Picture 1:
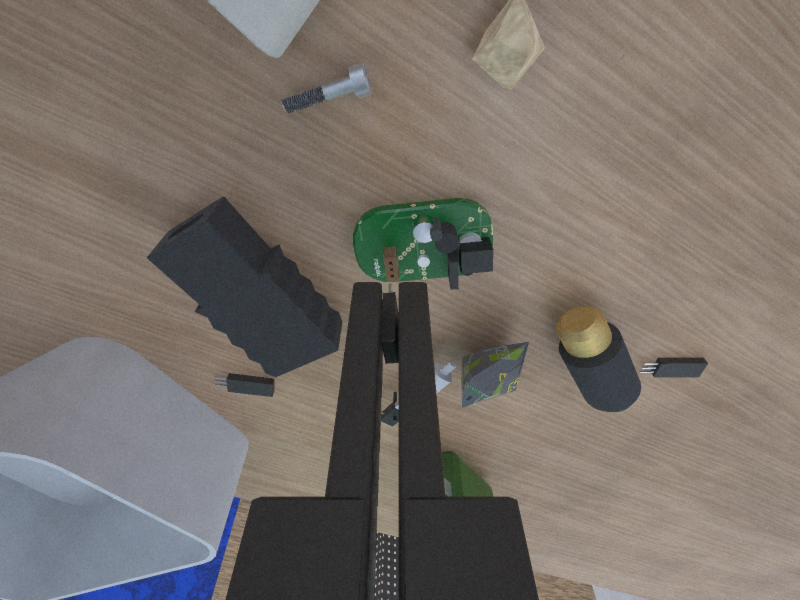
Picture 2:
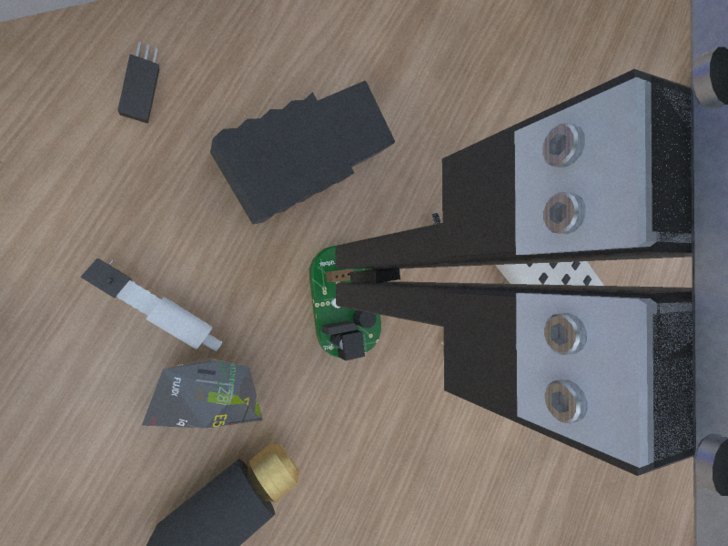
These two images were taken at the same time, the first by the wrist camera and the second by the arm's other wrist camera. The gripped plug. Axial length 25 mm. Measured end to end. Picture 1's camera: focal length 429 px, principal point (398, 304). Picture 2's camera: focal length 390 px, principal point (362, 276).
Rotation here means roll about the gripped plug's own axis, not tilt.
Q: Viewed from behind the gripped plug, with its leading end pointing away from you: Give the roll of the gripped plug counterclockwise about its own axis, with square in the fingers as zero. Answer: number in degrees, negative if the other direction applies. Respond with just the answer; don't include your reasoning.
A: 6
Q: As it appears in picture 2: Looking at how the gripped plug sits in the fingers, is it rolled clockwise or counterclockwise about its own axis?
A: Counterclockwise
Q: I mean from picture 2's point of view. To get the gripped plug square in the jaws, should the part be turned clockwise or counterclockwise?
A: Clockwise
